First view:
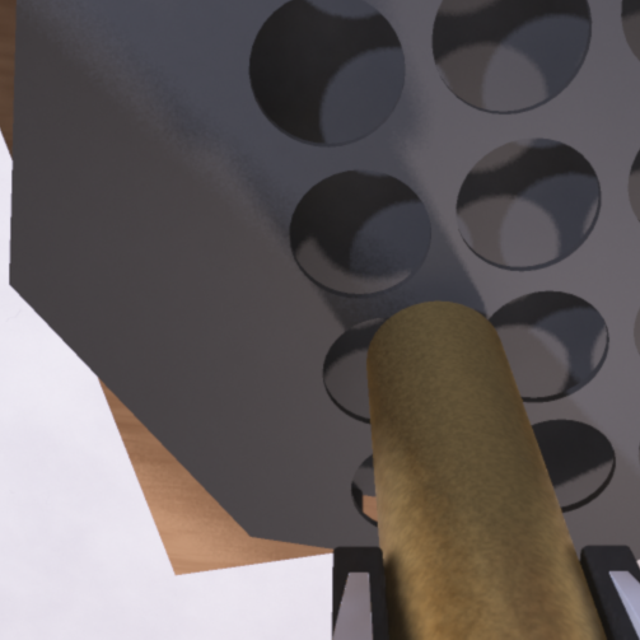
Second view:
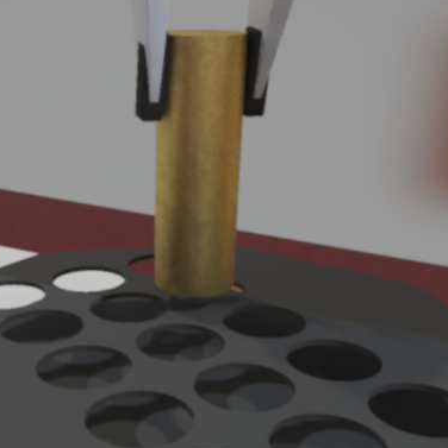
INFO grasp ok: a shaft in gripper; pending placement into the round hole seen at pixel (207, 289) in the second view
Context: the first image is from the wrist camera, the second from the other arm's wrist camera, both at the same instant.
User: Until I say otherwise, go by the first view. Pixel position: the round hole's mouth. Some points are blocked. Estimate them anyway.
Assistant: (387, 373)
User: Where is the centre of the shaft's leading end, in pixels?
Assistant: (434, 361)
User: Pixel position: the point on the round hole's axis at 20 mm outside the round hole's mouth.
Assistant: (392, 426)
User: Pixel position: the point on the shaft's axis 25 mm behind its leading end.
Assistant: (448, 428)
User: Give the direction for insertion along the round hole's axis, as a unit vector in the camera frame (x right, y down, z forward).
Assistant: [0.00, -0.47, 0.88]
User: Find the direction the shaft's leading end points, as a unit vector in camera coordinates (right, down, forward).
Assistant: [-0.01, -0.44, 0.90]
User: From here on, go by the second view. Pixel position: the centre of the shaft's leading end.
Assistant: (194, 281)
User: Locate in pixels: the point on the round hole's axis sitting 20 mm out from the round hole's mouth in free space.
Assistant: (209, 242)
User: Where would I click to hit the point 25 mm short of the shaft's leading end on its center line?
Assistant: (195, 219)
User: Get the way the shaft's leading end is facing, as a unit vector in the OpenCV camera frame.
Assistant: [0.00, 0.91, 0.42]
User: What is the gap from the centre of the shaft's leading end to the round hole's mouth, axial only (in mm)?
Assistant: 8
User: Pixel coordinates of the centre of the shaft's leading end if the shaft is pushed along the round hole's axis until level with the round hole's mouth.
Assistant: (193, 300)
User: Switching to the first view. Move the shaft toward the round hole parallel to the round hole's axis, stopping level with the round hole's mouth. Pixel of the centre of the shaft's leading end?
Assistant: (431, 342)
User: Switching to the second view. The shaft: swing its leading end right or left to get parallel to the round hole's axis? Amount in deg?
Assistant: 0°
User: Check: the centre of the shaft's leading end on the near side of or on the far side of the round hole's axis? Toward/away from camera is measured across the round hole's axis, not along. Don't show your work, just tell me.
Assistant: near side
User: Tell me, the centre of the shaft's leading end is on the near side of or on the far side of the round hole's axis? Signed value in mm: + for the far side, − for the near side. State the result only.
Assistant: -12
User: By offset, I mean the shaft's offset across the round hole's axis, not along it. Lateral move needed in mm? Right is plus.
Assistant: 6 mm
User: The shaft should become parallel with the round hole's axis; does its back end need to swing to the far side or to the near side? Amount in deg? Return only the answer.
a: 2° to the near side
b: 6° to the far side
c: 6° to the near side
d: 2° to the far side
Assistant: d
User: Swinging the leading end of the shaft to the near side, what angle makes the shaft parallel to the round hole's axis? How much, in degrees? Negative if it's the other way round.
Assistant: 2
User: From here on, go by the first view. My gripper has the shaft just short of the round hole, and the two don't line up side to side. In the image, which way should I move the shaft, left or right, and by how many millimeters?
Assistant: Left, 11 mm
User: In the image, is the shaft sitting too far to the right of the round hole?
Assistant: Yes
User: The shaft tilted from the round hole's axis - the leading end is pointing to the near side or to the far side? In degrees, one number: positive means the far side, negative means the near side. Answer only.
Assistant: 2
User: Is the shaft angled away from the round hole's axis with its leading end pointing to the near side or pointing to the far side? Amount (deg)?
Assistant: 2° to the far side
